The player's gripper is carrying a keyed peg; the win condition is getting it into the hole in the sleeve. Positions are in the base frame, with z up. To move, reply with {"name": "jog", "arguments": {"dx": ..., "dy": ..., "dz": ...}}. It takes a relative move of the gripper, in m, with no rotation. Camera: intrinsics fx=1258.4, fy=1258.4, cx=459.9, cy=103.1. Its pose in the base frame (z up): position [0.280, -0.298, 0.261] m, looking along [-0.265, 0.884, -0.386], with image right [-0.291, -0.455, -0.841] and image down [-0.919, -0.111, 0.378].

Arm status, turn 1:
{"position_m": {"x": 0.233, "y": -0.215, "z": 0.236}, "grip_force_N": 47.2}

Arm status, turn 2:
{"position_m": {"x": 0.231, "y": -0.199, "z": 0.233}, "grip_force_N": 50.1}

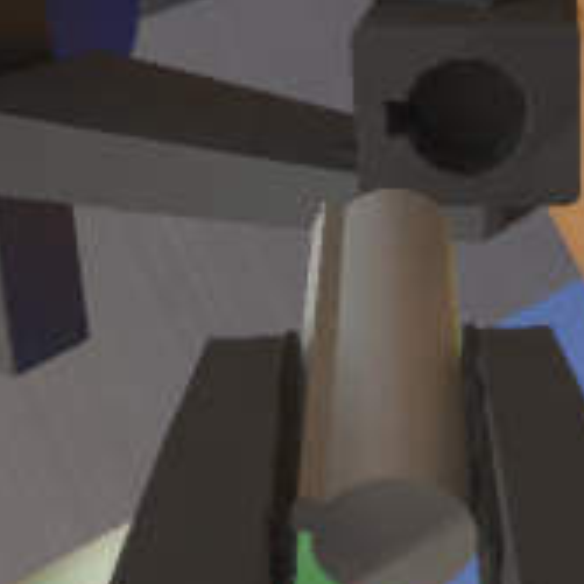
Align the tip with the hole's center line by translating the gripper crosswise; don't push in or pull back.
{"name": "jog", "arguments": {"dx": 0.008, "dy": -0.005, "dz": -0.008}}
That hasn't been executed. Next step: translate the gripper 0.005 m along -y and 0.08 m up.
{"name": "jog", "arguments": {"dx": 0.000, "dy": -0.005, "dz": 0.080}}
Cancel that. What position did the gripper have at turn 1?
{"x": 0.233, "y": -0.215, "z": 0.236}
